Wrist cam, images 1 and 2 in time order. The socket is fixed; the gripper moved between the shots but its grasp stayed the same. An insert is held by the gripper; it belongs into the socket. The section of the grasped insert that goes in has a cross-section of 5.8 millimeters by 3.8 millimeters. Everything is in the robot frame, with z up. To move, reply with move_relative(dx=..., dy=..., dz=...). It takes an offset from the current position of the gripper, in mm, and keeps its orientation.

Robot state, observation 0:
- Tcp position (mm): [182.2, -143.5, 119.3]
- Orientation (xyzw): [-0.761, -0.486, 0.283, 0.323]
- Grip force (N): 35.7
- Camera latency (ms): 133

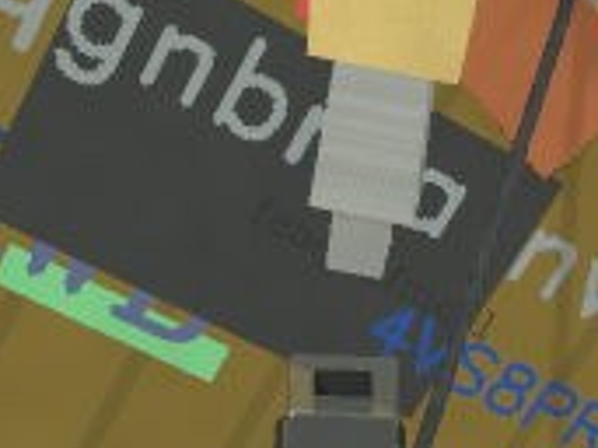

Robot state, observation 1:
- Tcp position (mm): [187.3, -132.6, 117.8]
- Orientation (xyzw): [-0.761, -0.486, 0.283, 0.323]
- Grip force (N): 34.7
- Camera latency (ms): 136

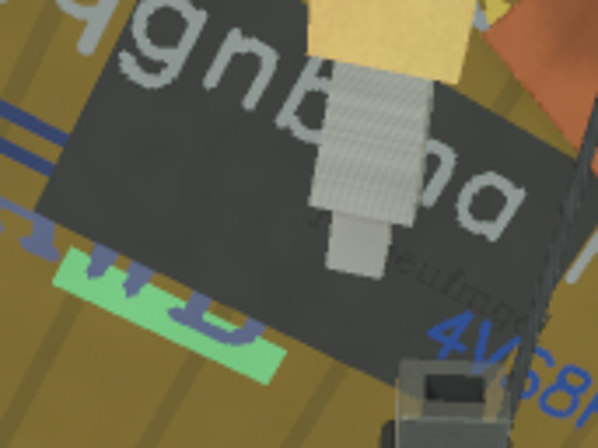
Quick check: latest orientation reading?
[-0.761, -0.486, 0.283, 0.323]
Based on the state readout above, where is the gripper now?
[187.3, -132.6, 117.8]
